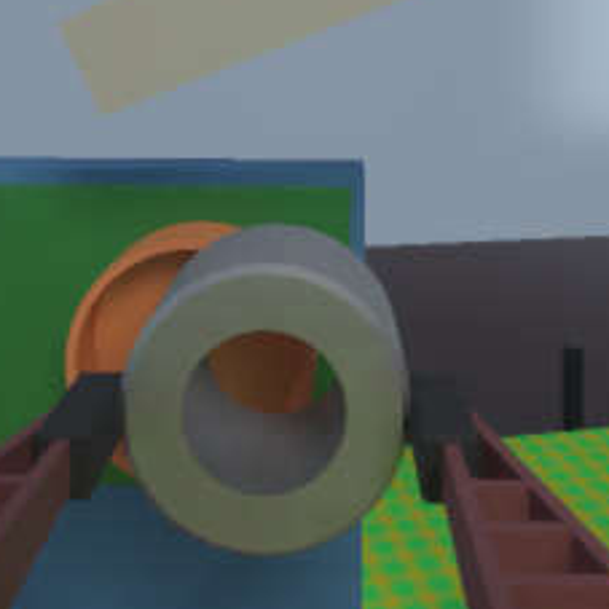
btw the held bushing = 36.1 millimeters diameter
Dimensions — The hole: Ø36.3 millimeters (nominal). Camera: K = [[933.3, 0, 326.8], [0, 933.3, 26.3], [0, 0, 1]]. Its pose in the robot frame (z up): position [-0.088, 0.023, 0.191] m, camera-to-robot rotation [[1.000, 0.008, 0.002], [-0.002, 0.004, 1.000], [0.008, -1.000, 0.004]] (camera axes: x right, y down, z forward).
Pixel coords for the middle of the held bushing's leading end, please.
[275, 345]
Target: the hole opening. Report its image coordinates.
[190, 364]
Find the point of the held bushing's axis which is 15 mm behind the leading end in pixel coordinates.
[269, 384]
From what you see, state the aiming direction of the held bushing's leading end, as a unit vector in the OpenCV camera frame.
[0.00, 0.00, 1.00]
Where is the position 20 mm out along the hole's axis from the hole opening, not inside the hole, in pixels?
[169, 416]
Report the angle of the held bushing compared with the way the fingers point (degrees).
0°
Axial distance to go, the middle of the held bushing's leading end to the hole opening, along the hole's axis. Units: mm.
9 mm
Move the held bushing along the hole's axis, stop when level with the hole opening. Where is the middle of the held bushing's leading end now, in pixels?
[278, 326]
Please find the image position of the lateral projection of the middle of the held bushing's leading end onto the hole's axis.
[181, 385]
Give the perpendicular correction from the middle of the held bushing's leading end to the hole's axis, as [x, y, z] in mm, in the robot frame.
[-13.8, 0.0, -6.0]
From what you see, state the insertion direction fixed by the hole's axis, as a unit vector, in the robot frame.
[0.00, 1.00, 0.00]
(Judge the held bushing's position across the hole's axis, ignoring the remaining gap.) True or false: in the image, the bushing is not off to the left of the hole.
True
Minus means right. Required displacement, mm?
12 mm
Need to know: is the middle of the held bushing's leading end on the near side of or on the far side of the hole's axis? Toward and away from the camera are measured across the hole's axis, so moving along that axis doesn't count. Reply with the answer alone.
near side
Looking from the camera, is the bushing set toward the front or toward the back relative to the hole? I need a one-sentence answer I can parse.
It is set toward the front.
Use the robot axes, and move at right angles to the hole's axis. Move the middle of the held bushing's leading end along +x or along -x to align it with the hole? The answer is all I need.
-x
